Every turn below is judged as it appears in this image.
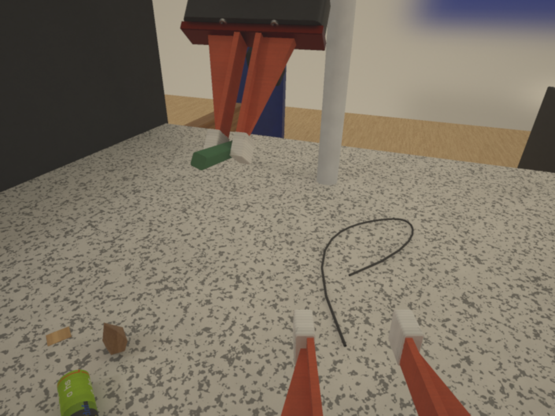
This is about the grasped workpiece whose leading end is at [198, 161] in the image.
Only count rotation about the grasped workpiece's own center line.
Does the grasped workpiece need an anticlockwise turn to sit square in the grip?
Yes
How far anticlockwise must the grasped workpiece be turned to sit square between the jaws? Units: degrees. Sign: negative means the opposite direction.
17
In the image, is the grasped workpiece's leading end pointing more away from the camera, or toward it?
Toward
